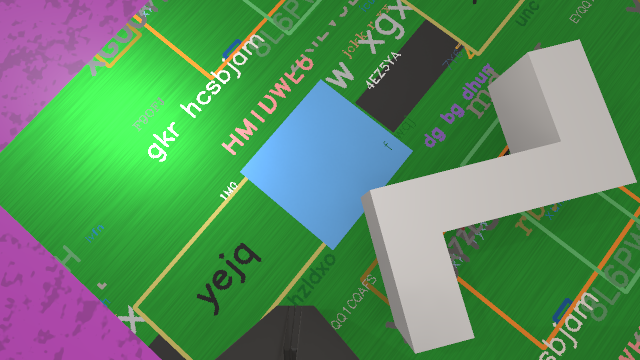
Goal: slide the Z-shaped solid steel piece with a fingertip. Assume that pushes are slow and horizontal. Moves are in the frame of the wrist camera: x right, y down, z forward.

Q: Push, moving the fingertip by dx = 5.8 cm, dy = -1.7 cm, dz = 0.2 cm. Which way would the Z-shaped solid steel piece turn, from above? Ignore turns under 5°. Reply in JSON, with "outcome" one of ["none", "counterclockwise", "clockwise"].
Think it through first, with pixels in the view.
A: The push goes from (296, 313) to (458, 263).
In the view, it goes mostly right.
The center of mass is at (482, 190). Projected to the push's height, it's at (475, 192).
The push's line passes below the center of mass.
Pushing right, below the center of mass, turns it counterclockwise.
Answer: {"outcome": "counterclockwise"}
